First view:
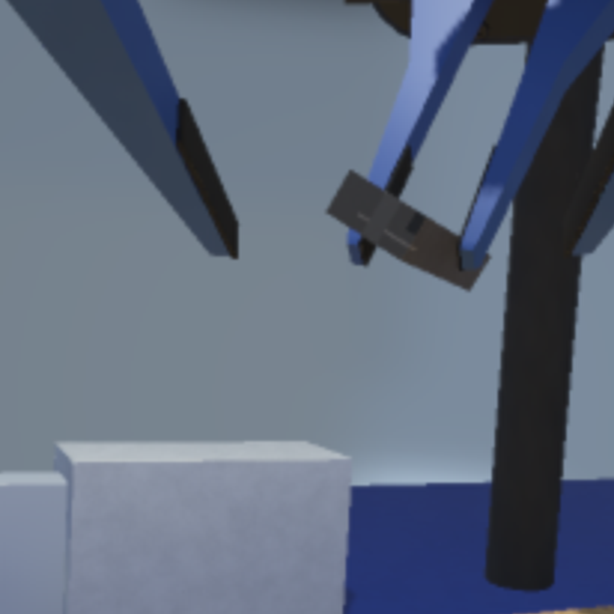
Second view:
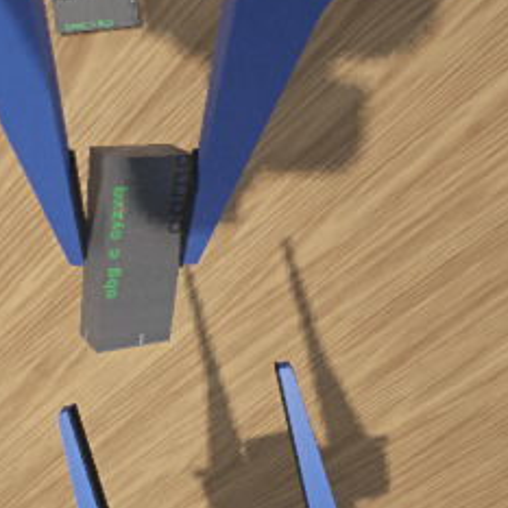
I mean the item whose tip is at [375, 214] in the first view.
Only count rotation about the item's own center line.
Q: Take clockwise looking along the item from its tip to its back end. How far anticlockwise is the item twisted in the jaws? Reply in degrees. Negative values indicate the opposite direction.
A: -28

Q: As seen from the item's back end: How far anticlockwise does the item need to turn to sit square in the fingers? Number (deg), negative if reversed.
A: -28

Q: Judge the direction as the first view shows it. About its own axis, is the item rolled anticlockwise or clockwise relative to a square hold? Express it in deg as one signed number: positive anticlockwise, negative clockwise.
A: -28

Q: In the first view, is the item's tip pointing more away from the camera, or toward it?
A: toward
